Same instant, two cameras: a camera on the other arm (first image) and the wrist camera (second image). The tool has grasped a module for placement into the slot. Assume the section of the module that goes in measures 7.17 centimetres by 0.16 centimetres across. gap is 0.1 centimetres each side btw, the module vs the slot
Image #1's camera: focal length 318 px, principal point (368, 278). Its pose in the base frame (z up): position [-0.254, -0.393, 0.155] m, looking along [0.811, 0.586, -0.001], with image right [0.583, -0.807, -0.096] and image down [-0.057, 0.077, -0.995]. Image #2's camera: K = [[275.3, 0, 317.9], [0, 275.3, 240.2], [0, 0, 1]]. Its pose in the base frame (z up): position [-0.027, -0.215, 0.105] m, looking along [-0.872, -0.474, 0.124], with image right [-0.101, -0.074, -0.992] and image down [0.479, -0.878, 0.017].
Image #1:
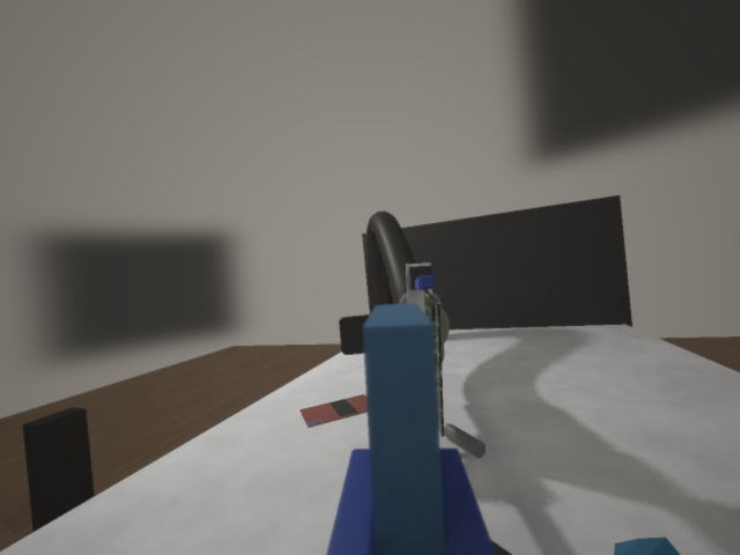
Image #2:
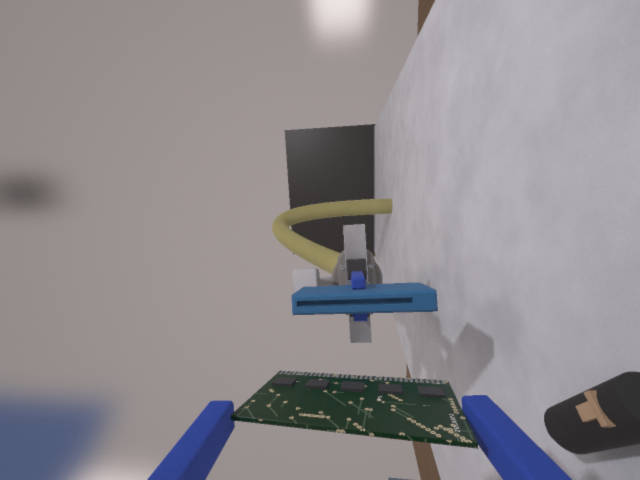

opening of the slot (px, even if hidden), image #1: (400, 425)
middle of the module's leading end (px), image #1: (440, 372)
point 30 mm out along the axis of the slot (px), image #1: (399, 392)
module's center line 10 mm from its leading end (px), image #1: (436, 364)
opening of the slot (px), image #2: (353, 302)
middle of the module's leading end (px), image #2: (357, 376)
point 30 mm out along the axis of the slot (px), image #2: (353, 312)
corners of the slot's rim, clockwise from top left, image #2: (296, 301), (412, 297), (413, 303), (296, 306)
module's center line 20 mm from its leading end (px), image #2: (350, 398)
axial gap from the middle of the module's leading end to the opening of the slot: 57 mm
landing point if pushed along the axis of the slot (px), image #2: (356, 336)
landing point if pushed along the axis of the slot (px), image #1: (466, 425)
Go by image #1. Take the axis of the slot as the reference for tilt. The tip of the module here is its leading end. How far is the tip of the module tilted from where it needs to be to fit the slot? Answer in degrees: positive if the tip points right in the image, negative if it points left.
+2°
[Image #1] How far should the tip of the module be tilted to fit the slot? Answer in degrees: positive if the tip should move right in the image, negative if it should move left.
-2°
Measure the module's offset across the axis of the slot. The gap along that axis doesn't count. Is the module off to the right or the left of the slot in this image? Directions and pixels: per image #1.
The right
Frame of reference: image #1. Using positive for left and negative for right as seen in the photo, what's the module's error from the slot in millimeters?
-21 mm
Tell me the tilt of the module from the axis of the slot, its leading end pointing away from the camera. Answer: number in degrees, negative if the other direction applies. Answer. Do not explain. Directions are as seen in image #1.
8
